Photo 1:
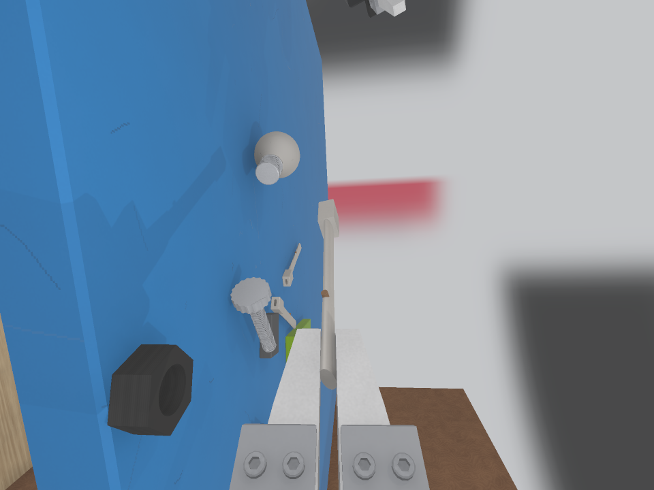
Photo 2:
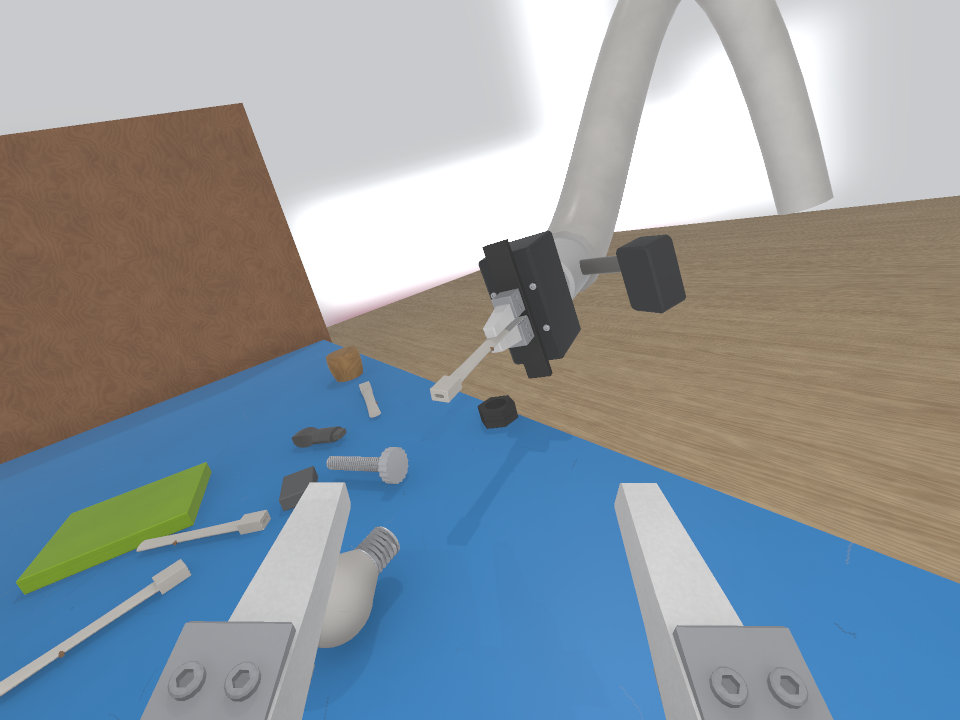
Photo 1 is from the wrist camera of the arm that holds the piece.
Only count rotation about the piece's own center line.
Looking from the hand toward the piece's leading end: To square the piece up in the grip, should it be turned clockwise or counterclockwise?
Clockwise
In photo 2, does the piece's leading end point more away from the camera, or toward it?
Toward
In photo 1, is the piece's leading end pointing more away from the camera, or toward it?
Away
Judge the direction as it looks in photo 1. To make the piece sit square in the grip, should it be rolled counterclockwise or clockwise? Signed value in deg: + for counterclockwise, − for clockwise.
-14
